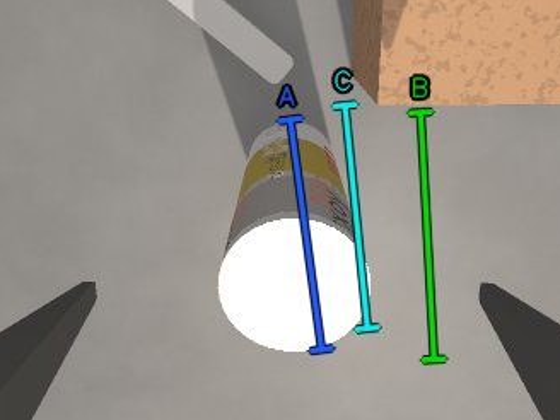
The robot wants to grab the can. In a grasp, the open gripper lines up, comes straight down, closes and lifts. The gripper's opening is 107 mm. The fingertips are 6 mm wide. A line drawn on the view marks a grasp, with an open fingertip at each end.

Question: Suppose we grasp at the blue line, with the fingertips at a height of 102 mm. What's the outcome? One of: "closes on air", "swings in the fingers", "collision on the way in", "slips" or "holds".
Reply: holds
